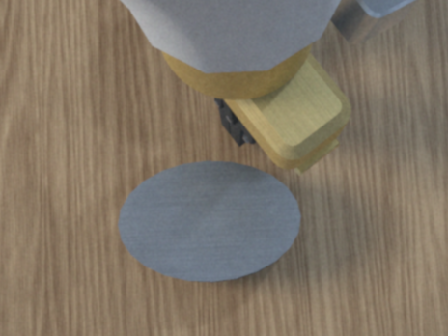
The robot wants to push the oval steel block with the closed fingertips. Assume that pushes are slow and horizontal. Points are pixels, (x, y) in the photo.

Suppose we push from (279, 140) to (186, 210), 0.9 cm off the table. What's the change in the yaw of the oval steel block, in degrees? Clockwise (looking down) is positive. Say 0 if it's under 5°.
-17
